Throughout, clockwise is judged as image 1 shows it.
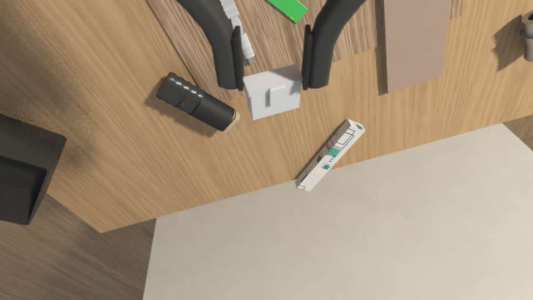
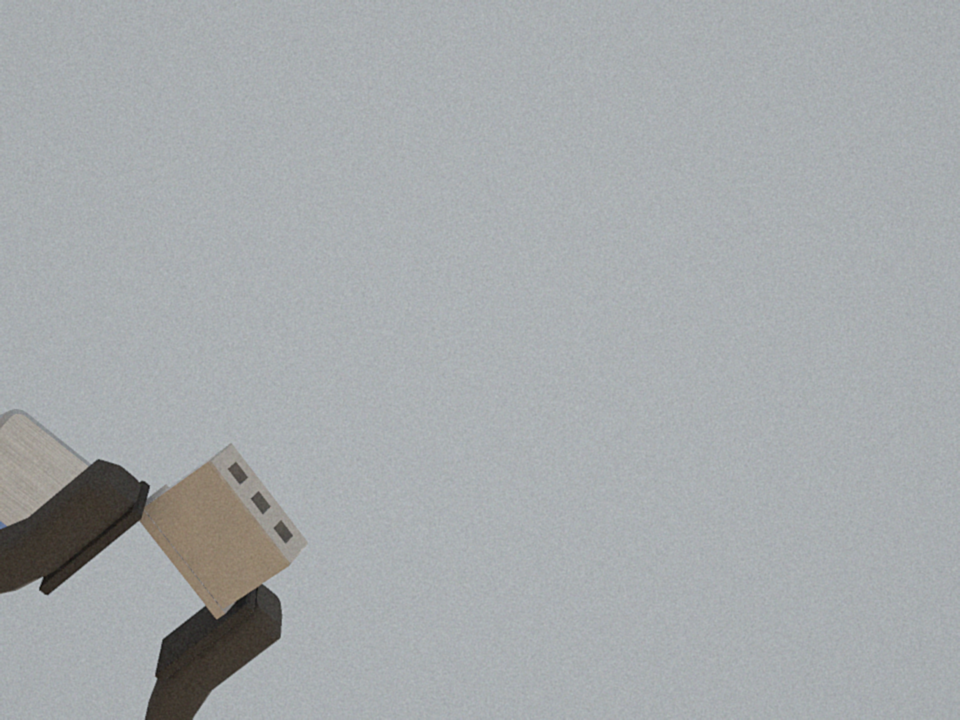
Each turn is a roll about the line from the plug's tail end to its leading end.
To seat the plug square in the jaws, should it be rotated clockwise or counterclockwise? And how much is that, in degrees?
19° clockwise
